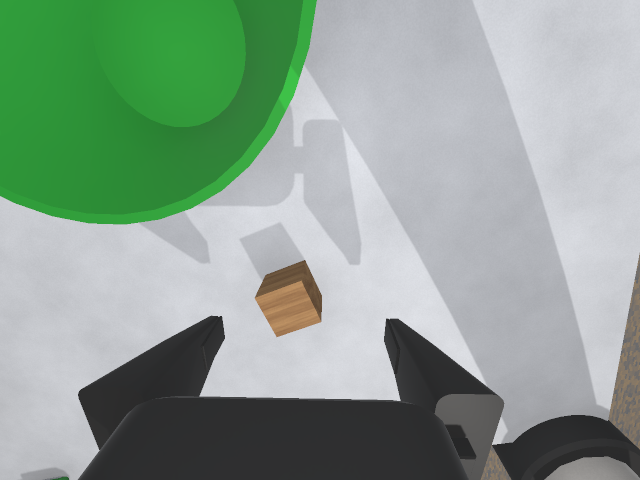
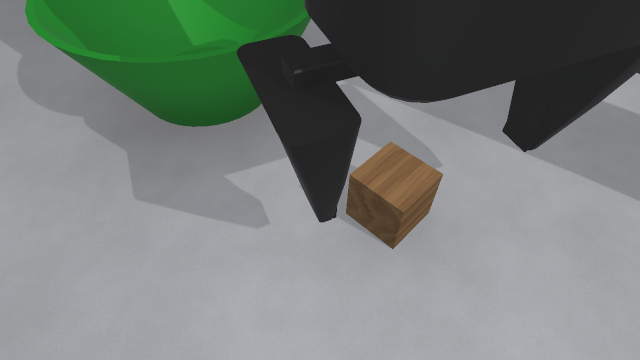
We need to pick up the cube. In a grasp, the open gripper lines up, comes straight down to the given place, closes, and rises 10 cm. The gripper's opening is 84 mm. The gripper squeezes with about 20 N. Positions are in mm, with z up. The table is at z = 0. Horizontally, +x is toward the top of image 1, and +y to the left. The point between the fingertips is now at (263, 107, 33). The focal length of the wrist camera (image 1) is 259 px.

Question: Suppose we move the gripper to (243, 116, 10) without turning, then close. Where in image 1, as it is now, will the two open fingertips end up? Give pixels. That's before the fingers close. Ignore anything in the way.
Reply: (226, 331) and (359, 333)

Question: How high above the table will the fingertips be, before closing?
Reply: 10 mm

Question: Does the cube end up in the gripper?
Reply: No

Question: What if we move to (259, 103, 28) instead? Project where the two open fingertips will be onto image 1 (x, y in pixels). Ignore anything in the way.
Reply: (236, 327) and (390, 330)

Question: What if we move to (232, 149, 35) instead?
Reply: (153, 375) and (304, 378)

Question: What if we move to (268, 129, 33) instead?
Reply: (181, 318) and (343, 320)
